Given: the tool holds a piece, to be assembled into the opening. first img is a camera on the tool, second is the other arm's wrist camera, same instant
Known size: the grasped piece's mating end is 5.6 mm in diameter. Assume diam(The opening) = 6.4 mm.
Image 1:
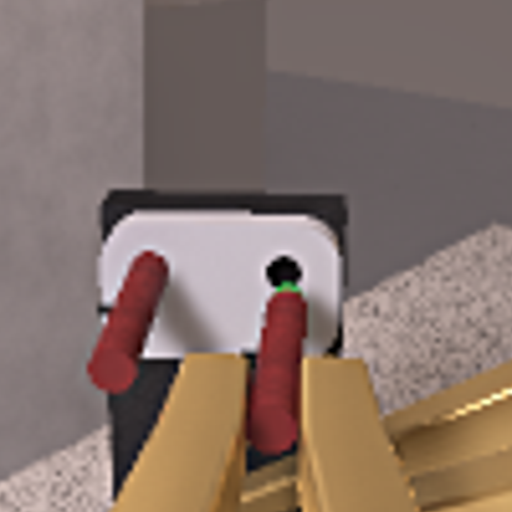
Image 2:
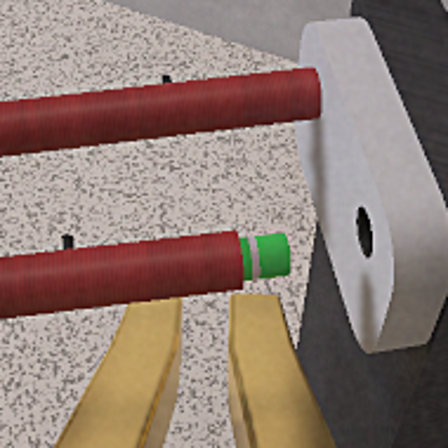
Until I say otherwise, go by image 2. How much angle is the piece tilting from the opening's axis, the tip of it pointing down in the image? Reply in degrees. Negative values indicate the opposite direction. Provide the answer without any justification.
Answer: 1.5
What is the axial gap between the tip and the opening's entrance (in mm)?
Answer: 11 mm
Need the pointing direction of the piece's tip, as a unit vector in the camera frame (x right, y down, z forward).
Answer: [0.98, -0.11, 0.14]
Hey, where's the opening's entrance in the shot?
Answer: [364, 232]
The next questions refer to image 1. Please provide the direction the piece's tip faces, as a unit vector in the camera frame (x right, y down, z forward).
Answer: [0.00, -0.35, 0.94]
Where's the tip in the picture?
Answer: [288, 297]
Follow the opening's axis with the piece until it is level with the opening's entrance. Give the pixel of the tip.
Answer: [289, 277]
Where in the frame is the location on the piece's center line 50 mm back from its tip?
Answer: [272, 421]
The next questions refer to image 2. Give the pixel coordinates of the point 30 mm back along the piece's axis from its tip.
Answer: [49, 282]
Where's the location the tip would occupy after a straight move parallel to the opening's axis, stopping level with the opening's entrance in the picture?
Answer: [366, 242]
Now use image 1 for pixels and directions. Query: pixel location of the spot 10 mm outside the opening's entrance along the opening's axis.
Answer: [282, 292]
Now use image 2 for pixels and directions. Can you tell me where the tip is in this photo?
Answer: [287, 254]
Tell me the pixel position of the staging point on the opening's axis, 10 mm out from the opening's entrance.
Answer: [290, 243]
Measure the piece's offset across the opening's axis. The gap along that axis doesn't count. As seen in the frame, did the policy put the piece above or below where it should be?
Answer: Below
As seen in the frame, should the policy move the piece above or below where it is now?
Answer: Above
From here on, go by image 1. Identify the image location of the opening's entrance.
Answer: [284, 273]
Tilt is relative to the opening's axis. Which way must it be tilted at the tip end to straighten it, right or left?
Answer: left
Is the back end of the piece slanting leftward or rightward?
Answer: It slants leftward.
